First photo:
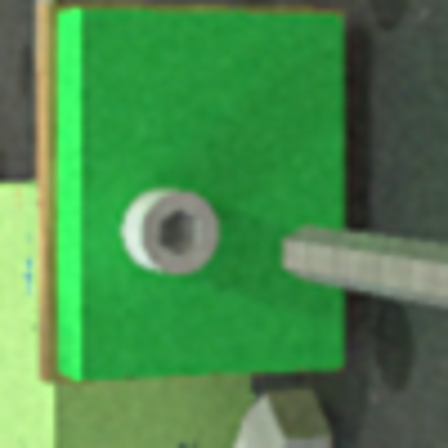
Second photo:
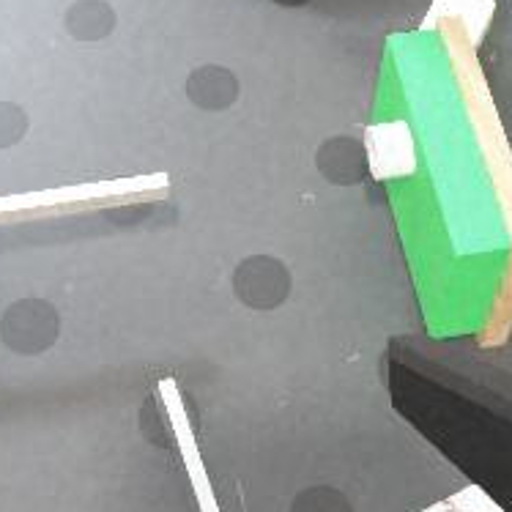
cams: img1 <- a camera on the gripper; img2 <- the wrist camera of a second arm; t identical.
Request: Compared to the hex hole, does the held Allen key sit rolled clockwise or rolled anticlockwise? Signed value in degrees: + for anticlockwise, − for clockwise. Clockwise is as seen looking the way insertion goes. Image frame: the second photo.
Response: 0
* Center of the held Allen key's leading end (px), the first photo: (303,252)
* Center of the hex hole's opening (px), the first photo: (179,232)
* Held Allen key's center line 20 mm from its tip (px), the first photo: (383,265)
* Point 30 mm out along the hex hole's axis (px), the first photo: (266,246)
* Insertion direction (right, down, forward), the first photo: [-0.37, 0.00, 0.93]
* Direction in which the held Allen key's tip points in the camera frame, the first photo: [-0.37, 0.00, 0.93]
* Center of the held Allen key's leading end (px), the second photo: (168,185)
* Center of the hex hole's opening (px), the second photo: (372,153)
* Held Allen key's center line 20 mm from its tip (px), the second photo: (66,200)
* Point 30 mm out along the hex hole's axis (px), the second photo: (222,176)
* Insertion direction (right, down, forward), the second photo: [0.99, -0.14, 0.09]
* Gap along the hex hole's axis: 40.6 mm
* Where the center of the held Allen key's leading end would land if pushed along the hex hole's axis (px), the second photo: (372,153)
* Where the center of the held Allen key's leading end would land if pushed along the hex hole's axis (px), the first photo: (179,232)
